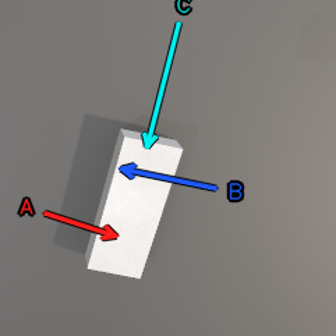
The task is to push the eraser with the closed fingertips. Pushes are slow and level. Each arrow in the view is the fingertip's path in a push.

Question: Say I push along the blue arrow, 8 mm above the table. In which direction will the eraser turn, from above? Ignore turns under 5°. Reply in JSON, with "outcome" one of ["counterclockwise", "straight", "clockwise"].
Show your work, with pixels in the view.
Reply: The push goes from [215, 188] to [122, 169].
In the view, it goes mostly left.
The center of mass is at [130, 206].
The push's line passes above the center of mass.
Pushing left, above the center of mass, turns it counterclockwise.
Answer: {"outcome": "counterclockwise"}
